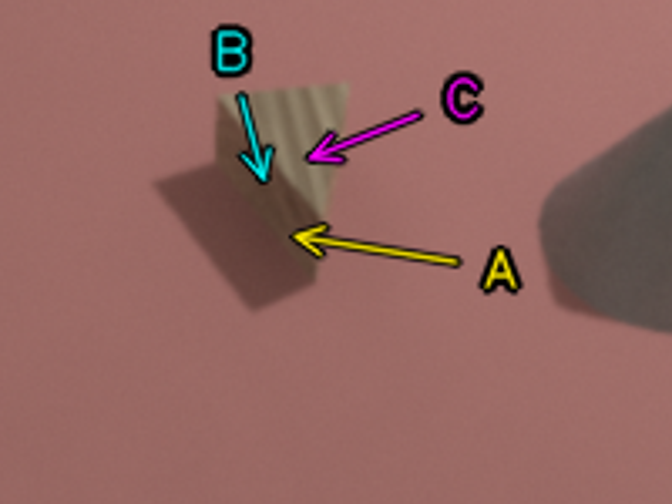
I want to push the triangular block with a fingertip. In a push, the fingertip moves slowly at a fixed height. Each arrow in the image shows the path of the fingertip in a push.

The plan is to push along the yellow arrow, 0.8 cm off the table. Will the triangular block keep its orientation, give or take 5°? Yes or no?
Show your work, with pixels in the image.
The push goes from [456, 262] to [296, 236].
In the image, it goes mostly left.
The center of mass is at [293, 163]. Projected to the push's height, it's at [292, 176].
The push's line passes below the center of mass.
Pushing left, below the center of mass, turns it clockwise.
Answer: No
